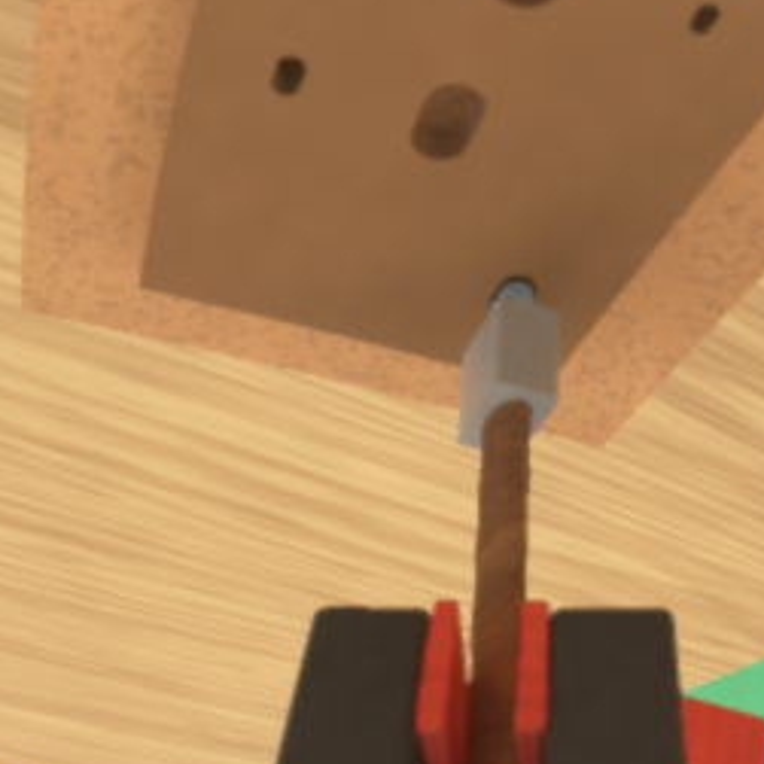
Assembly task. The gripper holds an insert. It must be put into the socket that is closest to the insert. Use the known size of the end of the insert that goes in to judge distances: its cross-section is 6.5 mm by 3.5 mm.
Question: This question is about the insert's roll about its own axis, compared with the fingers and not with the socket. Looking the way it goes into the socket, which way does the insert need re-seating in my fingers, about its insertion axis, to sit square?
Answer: Counterclockwise

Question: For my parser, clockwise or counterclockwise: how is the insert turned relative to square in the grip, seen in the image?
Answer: clockwise

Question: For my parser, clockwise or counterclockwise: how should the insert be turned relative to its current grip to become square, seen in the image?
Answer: counterclockwise
